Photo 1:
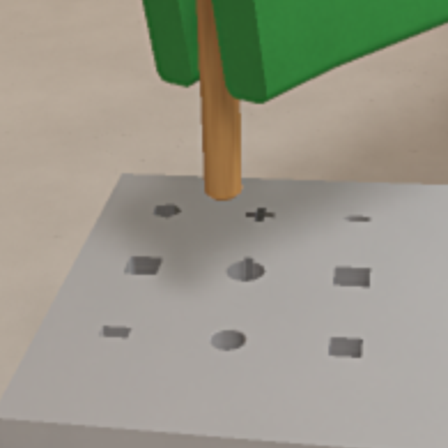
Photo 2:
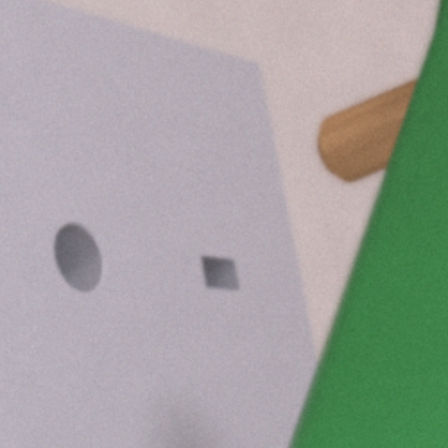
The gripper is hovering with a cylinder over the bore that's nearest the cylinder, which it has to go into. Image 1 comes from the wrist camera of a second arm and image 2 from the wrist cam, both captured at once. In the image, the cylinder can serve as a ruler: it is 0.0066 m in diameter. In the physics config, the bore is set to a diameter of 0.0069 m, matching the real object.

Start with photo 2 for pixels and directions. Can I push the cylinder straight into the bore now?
Yes. It's lined up and straight, so slide it straight in.
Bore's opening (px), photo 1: (227, 339)
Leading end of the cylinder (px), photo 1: (223, 195)
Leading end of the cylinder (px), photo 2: (331, 153)
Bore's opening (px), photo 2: (80, 257)
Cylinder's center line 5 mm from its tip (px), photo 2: (375, 134)
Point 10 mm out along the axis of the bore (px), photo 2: (157, 225)
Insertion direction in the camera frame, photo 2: [-0.85, 0.39, 0.36]
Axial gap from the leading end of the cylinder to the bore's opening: 31.0 mm
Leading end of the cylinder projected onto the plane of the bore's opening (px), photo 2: (80, 257)
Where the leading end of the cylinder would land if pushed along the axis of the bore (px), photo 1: (228, 339)
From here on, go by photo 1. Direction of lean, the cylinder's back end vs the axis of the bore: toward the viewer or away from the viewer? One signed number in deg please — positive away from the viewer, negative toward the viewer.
0
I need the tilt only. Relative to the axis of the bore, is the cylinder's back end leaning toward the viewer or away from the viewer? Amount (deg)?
0°
